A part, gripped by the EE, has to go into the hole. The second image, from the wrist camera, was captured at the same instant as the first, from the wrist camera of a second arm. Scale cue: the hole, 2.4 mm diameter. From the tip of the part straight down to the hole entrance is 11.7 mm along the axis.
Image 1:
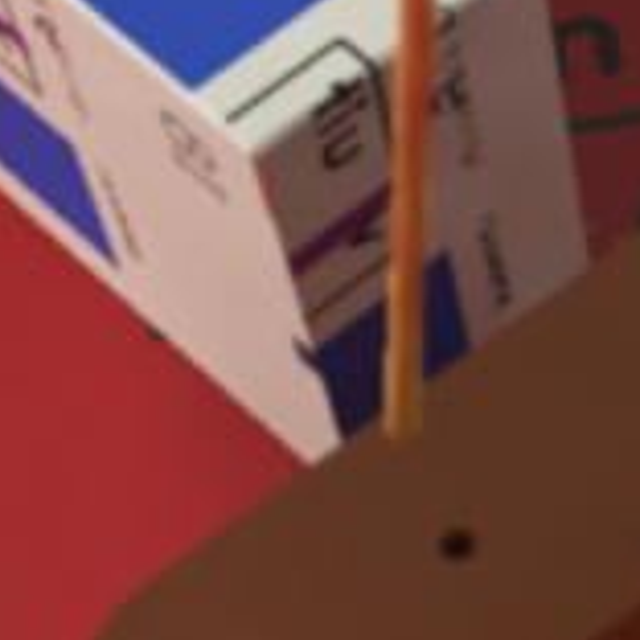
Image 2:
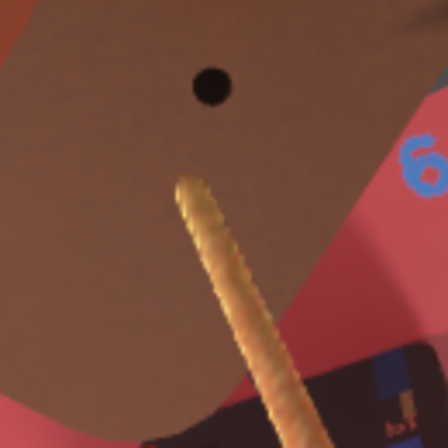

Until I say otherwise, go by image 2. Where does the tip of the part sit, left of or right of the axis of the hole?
Left
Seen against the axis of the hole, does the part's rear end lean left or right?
Right
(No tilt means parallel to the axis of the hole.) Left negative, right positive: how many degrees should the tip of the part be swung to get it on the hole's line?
11°
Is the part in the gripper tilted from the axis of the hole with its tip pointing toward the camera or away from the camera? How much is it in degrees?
0°
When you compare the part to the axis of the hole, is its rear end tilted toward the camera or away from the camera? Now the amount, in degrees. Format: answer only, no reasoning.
0°
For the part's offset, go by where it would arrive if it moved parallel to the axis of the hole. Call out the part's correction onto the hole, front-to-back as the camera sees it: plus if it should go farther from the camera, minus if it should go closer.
-1.1 mm
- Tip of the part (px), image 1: [401, 448]
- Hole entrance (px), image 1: [458, 544]
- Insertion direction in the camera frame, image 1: [0.02, 0.56, 0.83]
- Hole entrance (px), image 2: [212, 86]
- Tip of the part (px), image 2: [183, 174]
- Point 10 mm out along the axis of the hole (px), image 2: [211, 145]
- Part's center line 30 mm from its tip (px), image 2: [306, 442]
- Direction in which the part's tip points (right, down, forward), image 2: [-0.18, -0.46, 0.87]
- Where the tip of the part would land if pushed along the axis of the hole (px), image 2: [187, 103]
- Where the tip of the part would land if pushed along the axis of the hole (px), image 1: [429, 551]
